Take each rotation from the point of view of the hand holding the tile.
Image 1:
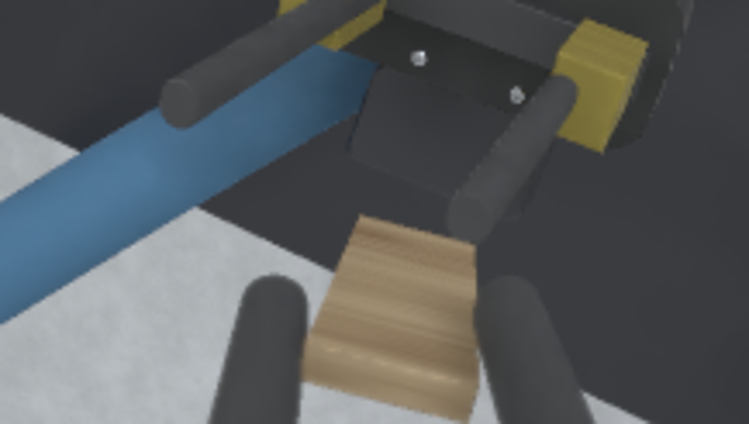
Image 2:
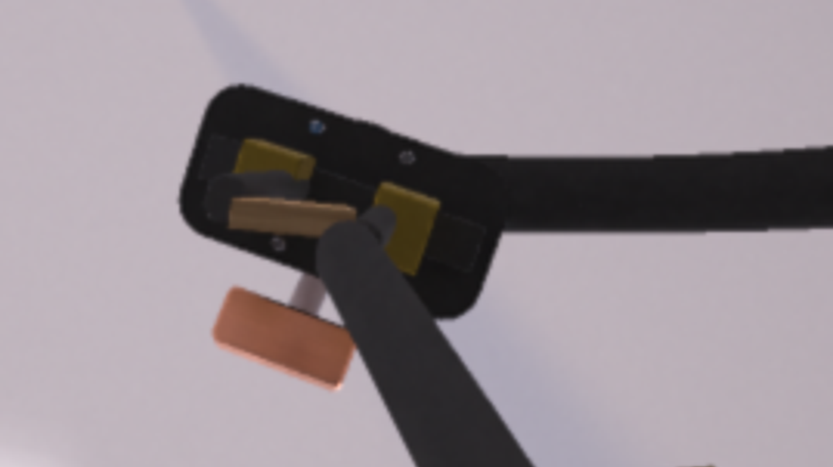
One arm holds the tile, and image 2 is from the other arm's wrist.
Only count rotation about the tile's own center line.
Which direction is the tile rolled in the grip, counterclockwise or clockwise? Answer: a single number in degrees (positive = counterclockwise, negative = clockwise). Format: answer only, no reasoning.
-13
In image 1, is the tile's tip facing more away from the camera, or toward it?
Away
